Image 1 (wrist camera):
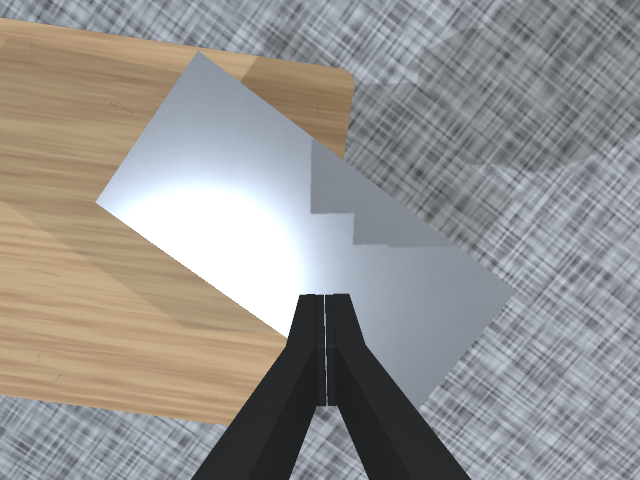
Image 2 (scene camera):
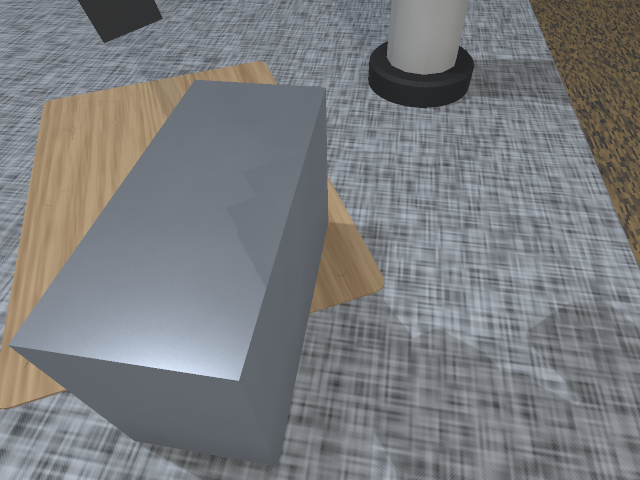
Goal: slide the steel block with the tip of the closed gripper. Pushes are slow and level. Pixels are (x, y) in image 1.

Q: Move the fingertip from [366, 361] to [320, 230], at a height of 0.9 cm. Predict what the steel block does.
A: It slides, and turns counterclockwise by about 25° (seen from above).
